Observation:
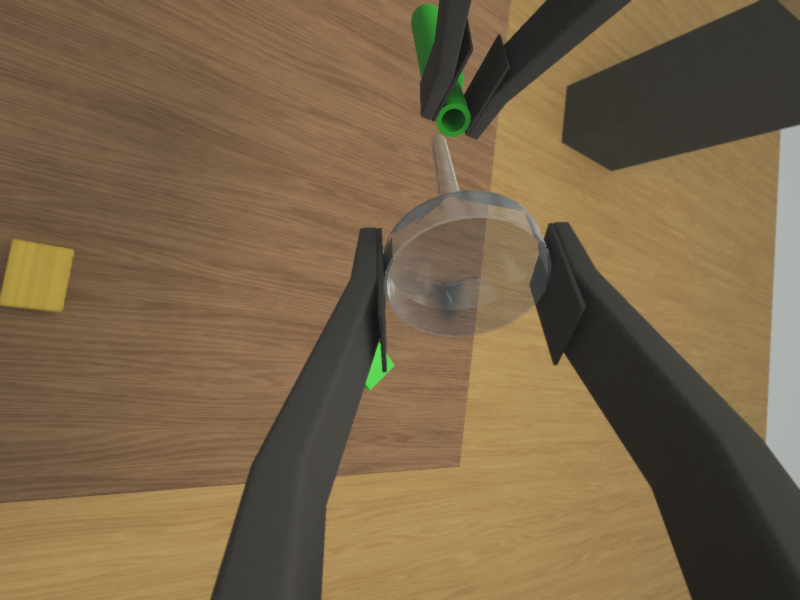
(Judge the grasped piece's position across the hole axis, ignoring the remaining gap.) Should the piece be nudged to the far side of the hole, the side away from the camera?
No
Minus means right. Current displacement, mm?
7.3 mm
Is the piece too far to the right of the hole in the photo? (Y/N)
N
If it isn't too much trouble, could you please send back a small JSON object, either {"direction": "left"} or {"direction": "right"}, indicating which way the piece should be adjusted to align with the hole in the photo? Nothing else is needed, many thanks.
{"direction": "right"}
